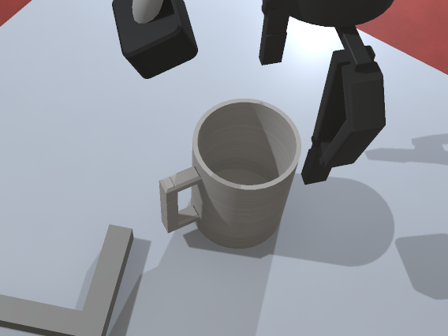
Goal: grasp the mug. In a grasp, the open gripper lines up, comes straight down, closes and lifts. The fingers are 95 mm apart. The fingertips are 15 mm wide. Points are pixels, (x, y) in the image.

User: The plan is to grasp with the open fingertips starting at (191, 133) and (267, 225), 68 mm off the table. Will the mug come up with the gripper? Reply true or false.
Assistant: true
